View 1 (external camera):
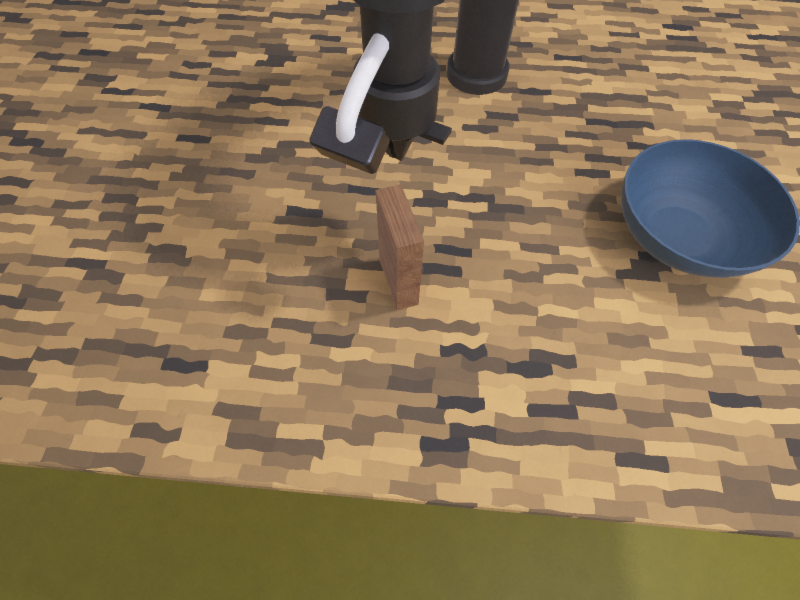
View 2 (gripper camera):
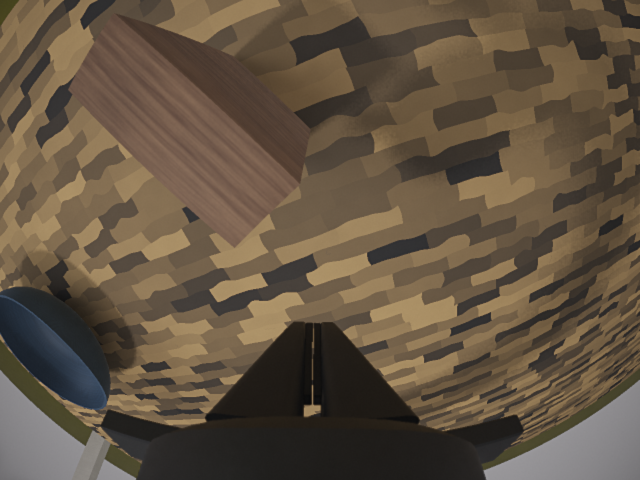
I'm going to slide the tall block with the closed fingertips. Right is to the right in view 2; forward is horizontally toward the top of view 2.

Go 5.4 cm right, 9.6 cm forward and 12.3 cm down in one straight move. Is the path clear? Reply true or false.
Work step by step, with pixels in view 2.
Path of the gripper's tip: (313, 327) to (400, 61)
Height above the table: 11.5 cm to -0.8 cm
After 5.5 cm, the body of the gripper hits the tall block at (200, 216).
Answer: false
